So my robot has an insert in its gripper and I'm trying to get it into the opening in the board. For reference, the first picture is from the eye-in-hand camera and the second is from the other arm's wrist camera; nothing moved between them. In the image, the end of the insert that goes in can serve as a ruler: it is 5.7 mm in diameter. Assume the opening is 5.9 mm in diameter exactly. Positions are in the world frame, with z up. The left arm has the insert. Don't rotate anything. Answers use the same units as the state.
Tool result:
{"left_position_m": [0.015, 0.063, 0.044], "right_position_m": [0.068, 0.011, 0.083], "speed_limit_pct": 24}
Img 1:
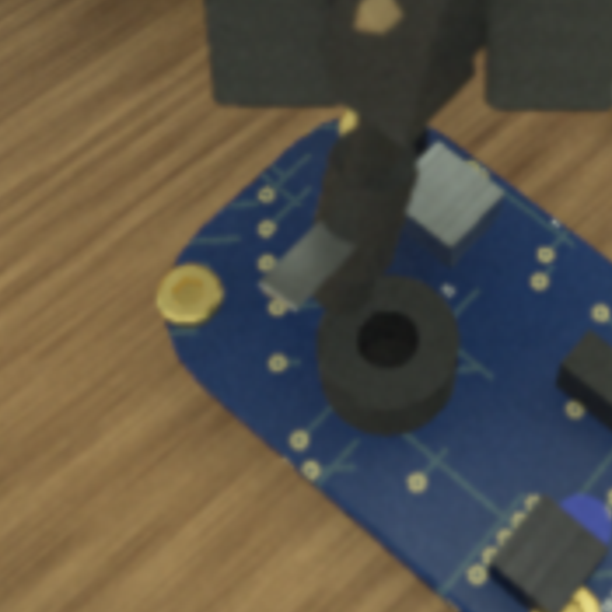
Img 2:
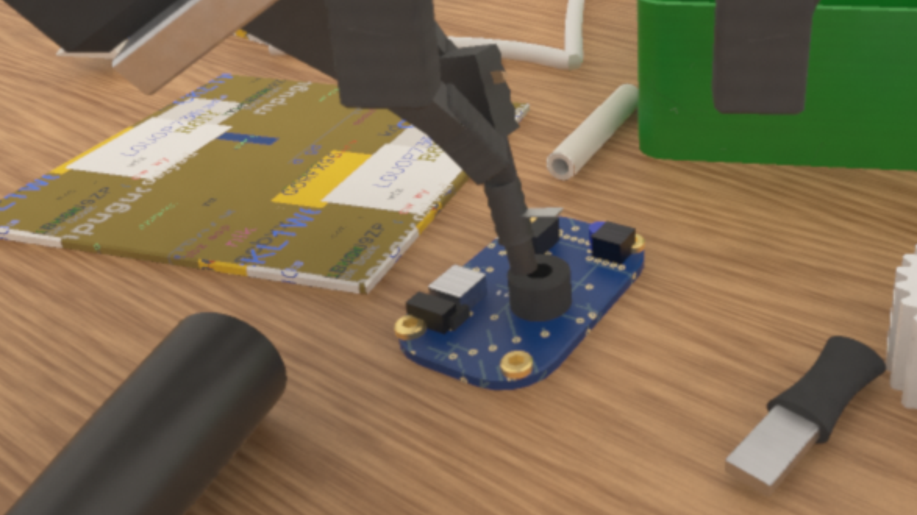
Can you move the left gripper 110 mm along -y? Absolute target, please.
[0.015, -0.047, 0.044]

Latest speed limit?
24%
